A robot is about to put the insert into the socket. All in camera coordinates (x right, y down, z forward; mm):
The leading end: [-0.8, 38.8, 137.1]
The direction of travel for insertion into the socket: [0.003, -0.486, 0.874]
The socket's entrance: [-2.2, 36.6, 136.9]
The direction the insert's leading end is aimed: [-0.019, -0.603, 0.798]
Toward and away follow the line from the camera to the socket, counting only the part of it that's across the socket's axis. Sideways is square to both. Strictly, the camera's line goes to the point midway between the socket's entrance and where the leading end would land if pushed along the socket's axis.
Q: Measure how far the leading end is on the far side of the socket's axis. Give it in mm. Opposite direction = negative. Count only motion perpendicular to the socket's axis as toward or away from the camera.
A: 2
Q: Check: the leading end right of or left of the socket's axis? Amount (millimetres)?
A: 1 mm right
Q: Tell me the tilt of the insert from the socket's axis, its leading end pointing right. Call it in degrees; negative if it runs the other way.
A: -1
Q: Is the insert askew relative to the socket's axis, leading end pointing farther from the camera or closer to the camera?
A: Closer
